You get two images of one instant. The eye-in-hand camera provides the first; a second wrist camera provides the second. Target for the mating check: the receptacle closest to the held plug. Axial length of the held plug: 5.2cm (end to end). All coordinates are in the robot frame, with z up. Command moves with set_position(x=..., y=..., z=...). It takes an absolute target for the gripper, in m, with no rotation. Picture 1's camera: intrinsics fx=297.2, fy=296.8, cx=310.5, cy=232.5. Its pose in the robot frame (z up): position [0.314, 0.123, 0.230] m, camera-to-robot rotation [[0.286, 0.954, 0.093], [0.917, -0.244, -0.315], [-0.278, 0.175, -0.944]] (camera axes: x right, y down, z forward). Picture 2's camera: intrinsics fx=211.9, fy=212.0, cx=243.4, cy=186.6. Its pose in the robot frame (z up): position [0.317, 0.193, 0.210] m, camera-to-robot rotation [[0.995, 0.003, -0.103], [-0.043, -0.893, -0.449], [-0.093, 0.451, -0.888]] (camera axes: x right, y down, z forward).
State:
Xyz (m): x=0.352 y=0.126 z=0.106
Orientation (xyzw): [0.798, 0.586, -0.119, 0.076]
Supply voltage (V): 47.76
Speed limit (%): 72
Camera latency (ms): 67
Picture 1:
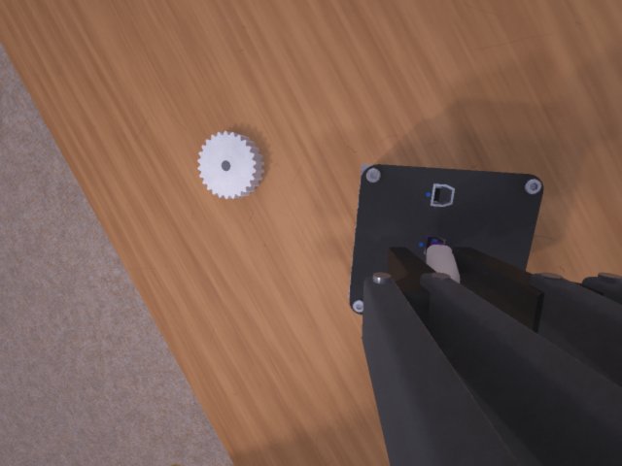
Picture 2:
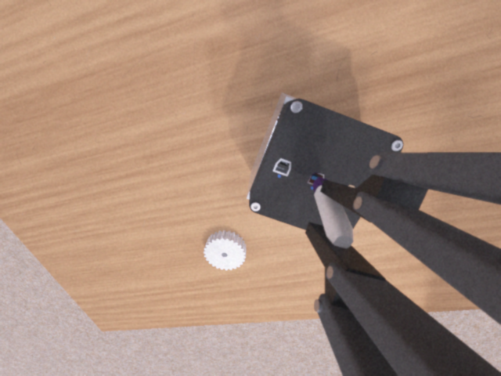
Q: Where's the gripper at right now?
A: x=0.352 y=0.126 z=0.106
